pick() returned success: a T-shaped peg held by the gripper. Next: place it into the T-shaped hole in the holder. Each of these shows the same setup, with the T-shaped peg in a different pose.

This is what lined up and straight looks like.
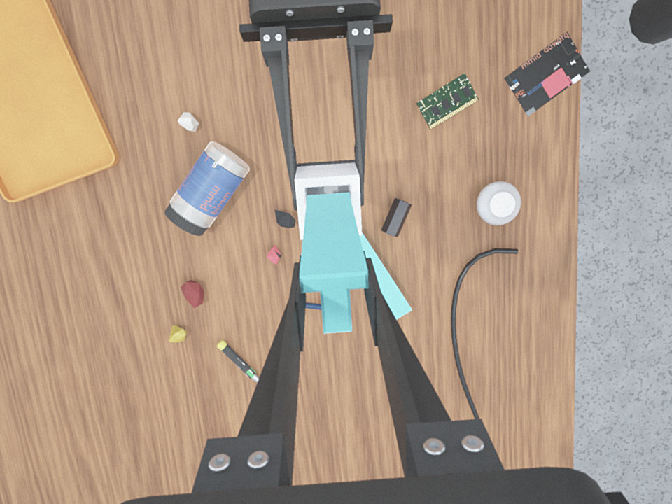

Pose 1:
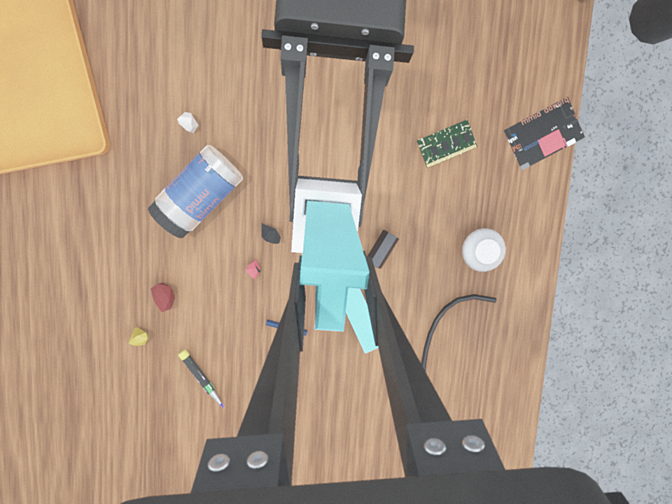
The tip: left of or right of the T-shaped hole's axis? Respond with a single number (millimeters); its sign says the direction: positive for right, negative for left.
0

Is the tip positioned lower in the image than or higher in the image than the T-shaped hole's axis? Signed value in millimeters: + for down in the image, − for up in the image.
-1

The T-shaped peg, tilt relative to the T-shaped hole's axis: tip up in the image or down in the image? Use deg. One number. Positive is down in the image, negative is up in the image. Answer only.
0
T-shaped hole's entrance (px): x=326, y=223
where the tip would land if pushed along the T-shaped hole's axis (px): x=326, y=222
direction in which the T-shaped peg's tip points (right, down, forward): [-0.04, -0.32, 0.95]

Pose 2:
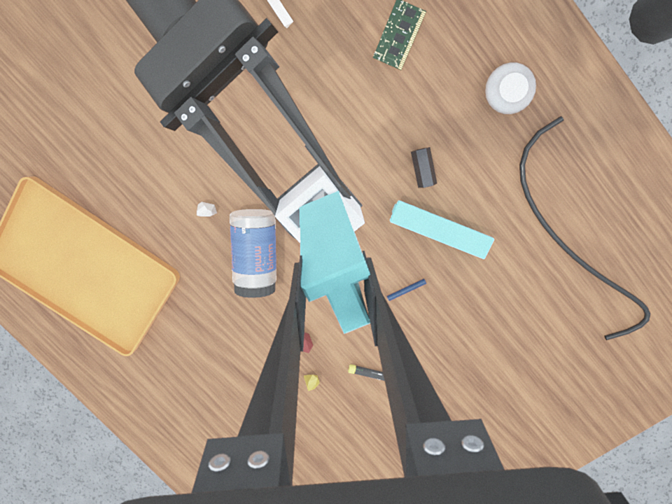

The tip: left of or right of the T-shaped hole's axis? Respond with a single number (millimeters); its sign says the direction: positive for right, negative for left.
4

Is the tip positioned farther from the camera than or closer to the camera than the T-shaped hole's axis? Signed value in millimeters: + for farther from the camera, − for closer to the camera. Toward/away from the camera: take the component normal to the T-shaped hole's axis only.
-4

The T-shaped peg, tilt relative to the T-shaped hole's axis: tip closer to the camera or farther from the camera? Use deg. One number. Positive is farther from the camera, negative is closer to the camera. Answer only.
1
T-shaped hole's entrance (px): x=320, y=219
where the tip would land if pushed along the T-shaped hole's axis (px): x=326, y=213
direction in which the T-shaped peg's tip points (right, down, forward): [-0.08, -0.35, 0.93]

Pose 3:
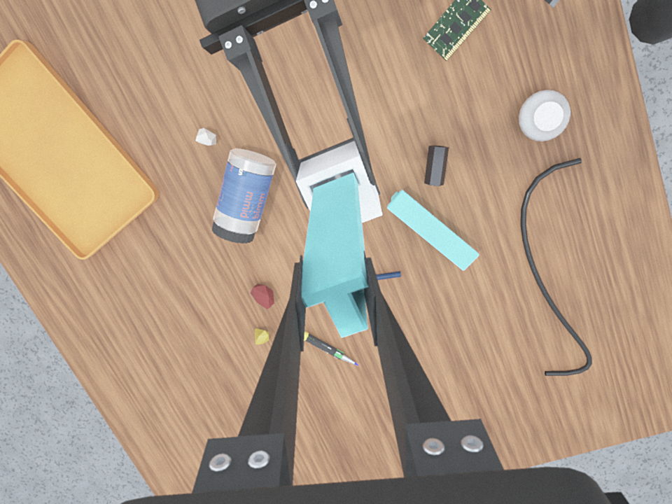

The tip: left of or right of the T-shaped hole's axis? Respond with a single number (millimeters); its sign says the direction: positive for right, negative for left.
1

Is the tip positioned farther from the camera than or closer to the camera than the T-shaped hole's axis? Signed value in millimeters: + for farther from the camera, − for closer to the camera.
0

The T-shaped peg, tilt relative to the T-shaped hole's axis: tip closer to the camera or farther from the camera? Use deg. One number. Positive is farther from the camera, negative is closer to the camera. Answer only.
0
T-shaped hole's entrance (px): x=339, y=198
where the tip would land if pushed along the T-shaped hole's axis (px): x=341, y=198
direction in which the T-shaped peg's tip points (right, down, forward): [0.01, -0.47, 0.88]
